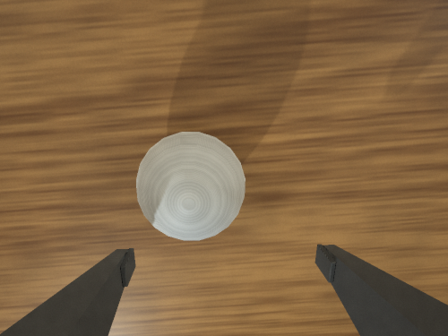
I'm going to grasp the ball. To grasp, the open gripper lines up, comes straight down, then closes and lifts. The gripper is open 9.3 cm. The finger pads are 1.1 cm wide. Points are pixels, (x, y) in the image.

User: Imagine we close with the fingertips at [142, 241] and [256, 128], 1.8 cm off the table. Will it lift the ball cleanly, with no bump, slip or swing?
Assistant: Yes.
